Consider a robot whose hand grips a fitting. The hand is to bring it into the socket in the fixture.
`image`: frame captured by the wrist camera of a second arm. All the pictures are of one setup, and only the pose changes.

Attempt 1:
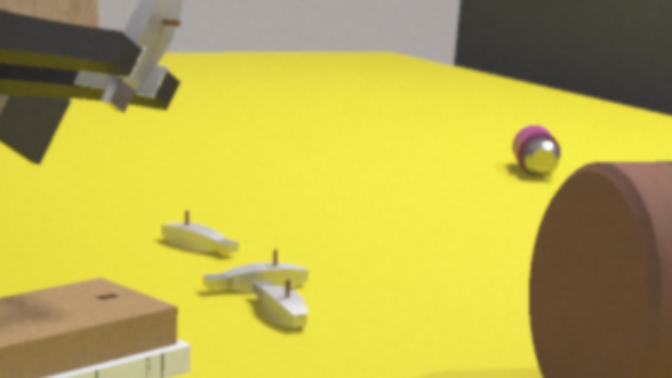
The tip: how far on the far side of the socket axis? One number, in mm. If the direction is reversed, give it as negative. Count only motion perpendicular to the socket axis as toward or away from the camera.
1

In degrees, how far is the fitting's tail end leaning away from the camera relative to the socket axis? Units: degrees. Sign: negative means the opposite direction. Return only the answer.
23

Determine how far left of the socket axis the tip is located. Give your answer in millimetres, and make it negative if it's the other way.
-2

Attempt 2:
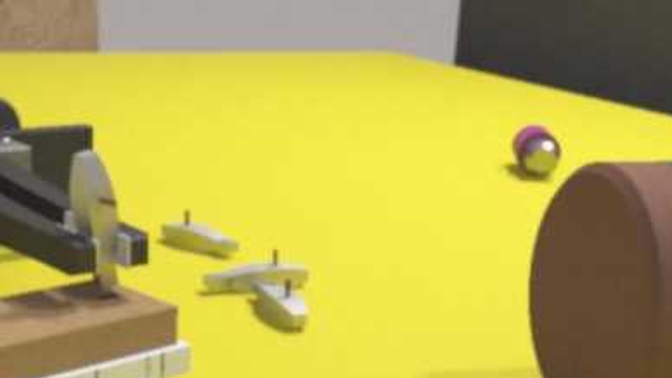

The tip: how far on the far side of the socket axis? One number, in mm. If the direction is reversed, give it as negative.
0

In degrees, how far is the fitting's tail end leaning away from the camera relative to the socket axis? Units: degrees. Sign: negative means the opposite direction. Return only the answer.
-5

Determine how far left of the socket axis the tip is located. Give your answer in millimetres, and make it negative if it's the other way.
0

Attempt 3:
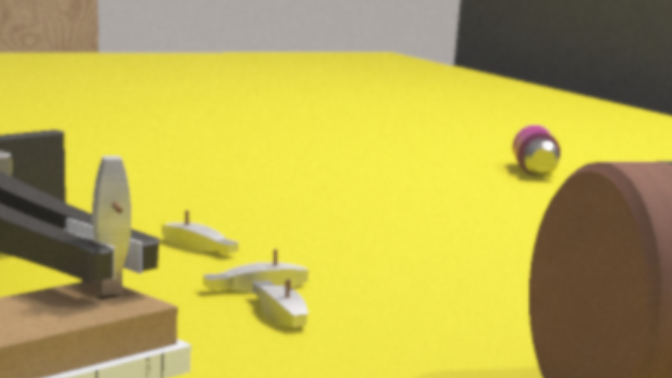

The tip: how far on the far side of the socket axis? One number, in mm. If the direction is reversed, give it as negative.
1

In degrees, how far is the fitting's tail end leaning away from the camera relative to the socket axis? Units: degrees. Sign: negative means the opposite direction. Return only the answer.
0

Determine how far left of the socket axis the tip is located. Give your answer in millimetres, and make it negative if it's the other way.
-1

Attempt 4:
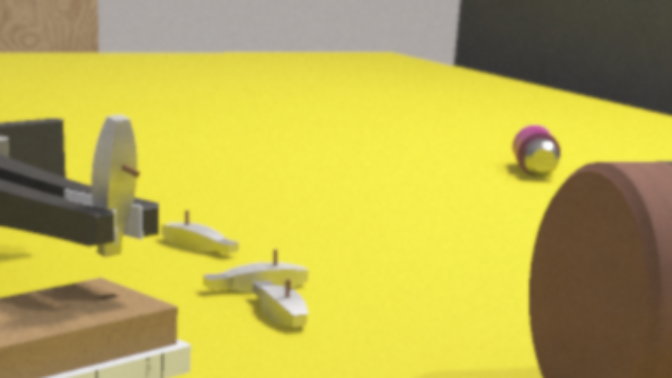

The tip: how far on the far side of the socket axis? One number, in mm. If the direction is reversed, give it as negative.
-1

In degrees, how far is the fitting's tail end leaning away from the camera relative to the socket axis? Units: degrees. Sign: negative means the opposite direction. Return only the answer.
-7

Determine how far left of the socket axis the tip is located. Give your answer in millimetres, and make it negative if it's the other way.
-1

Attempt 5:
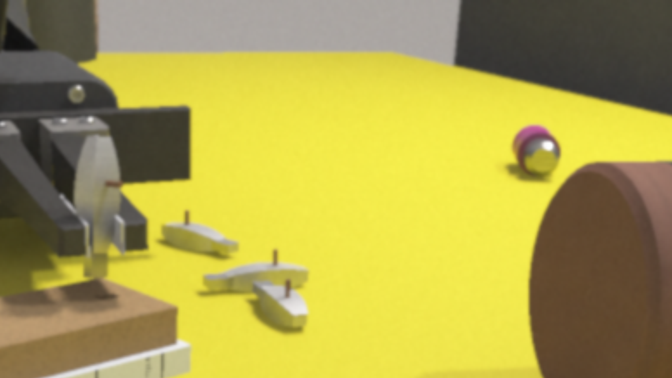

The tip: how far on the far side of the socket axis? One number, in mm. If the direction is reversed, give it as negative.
-2

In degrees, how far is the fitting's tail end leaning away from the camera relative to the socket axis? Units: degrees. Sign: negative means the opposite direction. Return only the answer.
9

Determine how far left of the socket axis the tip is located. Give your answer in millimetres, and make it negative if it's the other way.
3

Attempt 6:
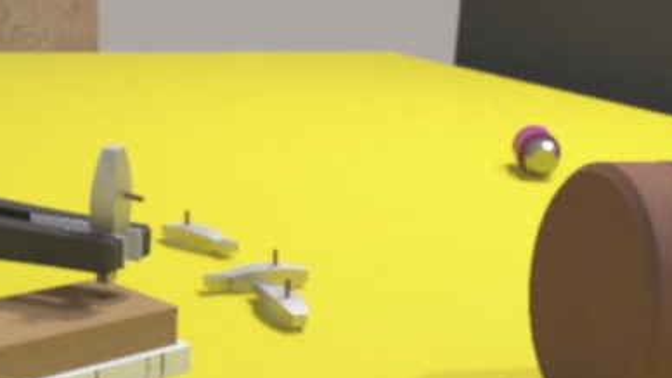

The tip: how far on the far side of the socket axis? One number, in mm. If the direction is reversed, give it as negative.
0

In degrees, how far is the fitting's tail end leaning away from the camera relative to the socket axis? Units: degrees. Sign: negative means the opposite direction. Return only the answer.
-6

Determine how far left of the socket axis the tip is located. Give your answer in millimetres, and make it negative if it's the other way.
0

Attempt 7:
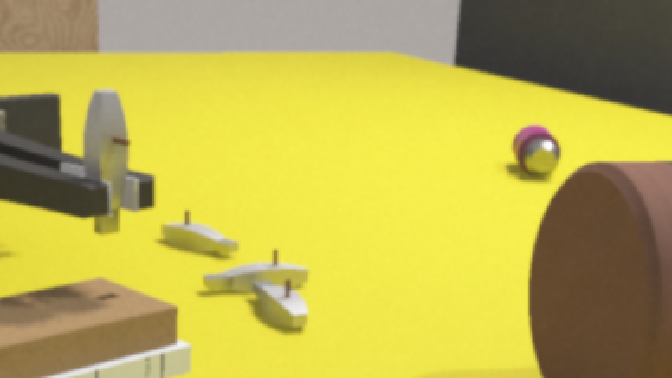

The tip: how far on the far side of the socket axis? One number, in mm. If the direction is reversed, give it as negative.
0

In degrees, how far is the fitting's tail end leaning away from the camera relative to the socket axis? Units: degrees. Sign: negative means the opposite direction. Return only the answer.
0

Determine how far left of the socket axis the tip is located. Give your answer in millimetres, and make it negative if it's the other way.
0

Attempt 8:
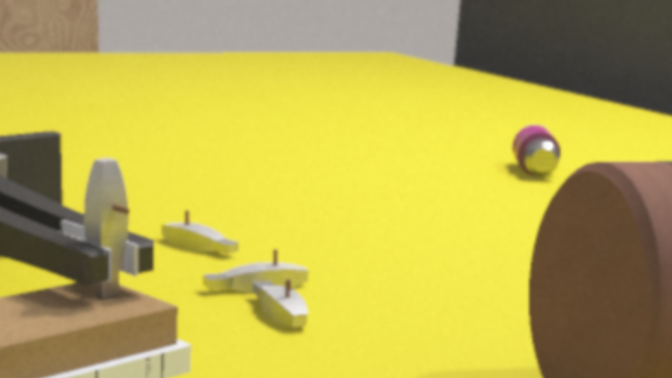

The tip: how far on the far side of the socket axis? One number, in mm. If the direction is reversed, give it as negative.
0

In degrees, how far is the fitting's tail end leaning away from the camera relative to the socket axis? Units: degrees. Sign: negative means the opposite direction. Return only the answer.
0

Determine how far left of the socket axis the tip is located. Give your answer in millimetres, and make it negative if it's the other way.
0
